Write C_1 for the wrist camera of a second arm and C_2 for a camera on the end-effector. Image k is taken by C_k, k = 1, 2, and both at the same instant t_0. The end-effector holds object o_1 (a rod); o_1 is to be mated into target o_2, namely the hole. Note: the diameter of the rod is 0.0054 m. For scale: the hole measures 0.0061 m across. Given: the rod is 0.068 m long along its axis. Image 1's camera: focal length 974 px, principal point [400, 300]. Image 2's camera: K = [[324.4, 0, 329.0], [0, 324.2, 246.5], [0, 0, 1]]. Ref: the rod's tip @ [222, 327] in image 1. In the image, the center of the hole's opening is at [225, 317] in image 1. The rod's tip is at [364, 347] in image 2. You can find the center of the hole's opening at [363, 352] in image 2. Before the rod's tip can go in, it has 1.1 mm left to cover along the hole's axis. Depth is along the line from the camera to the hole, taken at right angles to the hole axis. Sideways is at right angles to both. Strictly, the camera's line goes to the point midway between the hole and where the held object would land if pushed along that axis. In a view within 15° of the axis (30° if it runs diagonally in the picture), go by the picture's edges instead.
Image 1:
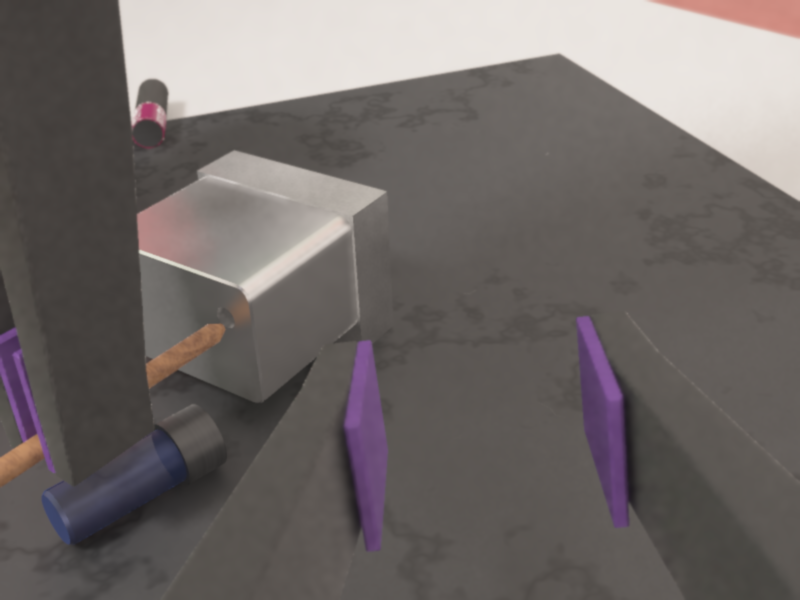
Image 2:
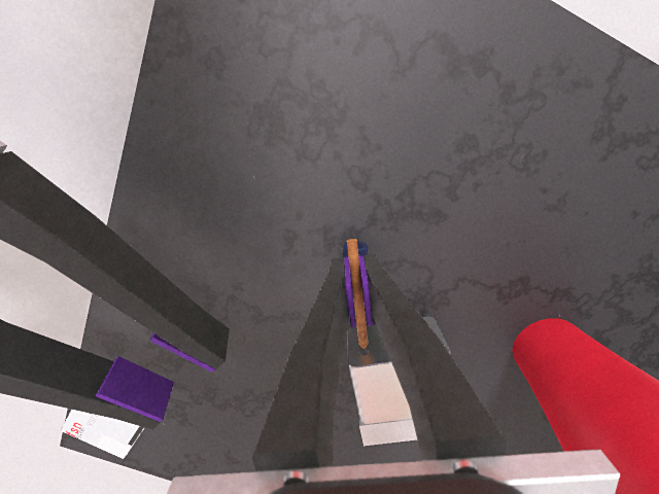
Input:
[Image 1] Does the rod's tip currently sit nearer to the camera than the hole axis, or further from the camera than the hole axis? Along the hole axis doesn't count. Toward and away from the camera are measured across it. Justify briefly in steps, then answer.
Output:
Image 1: tip at [222, 327], hole at [225, 317]
Image 2: tip at [364, 347], hole at [363, 352]
Let g be the gap along the axis, d the offset away from image 1's camera, and s the offset downward in image 1
s ≈ 1.5 mm
In image 1 it looks 2.2 mm out along the axis: 0.82 g + 0.57 d = 2.2
In image 2 it looks 0.9 mm across the axis (right is positive): 0.78 d - 0.63 s = 0.9
Solving: g = 1.0 mm, d = 2.4 mm
Final answer: Further
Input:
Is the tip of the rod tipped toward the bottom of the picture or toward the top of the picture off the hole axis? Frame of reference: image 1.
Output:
Down
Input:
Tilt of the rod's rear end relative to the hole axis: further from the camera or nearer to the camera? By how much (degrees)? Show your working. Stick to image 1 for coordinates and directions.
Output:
Tip at [222, 327]
50 mm back along its center line: [61, 432]
If it were straight, that would be at [70, 437]
The difference has a component of 4.5 px further from the camera
At about 1.93 px/mm, that's 4.5 / 1.93 = 2.3 mm
Its rear end leans asin(2.3 / 50) = 3° that way, so its tip points nearer to the camera
Final answer: 3° further
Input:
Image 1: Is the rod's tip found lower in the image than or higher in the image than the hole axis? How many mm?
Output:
1.5 mm lower
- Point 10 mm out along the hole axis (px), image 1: [198, 337]
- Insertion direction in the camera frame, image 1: [0.55, -0.47, 0.69]
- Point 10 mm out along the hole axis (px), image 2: [360, 338]
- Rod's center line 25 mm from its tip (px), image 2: [359, 311]
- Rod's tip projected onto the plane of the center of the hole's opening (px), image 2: [364, 349]
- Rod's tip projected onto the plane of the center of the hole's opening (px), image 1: [225, 325]
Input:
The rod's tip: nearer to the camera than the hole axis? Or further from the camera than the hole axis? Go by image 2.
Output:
Further
